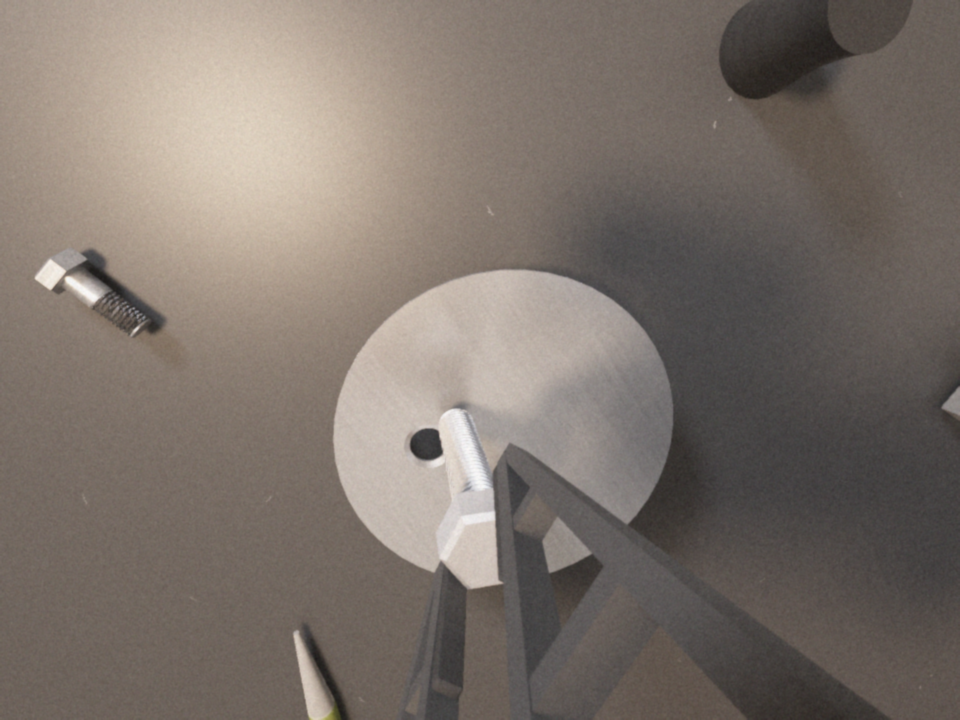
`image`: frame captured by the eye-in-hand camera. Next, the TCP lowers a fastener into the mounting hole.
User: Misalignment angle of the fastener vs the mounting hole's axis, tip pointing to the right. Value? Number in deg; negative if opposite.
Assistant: -3.0

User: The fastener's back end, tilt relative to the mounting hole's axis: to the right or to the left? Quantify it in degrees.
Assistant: right, 3.0°

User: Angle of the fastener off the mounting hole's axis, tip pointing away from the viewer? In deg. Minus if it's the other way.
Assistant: -0.4

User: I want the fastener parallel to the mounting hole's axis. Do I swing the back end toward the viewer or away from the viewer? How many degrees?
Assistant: toward, 0.4°

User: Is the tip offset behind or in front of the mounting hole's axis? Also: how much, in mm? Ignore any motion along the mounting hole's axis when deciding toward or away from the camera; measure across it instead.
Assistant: in front, 9.6 mm

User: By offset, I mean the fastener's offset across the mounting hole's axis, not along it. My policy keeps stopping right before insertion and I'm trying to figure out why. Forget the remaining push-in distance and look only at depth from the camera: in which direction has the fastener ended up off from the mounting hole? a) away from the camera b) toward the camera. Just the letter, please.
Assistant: b

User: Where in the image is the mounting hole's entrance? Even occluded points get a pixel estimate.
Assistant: (428, 446)

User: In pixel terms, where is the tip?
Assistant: (456, 424)

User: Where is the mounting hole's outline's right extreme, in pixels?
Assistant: (447, 444)

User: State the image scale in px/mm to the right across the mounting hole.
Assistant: 3.5

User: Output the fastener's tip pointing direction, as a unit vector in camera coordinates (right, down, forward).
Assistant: [-0.16, -0.31, 0.94]

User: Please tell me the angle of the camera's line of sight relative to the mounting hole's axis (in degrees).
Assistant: 27.3°

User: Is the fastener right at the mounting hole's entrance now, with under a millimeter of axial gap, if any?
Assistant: no

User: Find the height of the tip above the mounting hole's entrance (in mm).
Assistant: 7.4 mm

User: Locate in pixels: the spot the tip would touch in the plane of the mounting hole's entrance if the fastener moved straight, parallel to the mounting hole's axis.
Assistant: (454, 413)
